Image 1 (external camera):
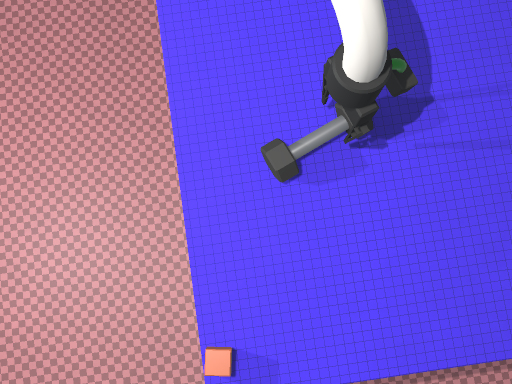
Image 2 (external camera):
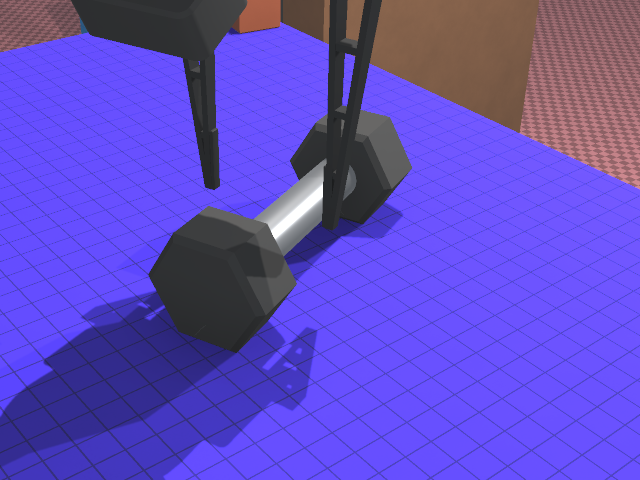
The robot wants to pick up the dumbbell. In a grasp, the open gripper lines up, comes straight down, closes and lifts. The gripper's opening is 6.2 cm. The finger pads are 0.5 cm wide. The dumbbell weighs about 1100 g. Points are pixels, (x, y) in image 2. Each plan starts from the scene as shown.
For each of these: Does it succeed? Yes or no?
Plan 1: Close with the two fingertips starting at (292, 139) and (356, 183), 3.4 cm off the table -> No
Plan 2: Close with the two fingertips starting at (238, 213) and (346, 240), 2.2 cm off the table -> Yes
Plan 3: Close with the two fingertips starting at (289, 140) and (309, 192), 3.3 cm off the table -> No
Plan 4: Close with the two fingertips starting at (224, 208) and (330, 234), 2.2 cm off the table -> Yes
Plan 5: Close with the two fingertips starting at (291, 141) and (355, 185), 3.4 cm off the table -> No
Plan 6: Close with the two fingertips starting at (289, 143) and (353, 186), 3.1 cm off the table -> No
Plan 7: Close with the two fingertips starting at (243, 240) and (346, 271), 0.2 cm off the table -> Yes
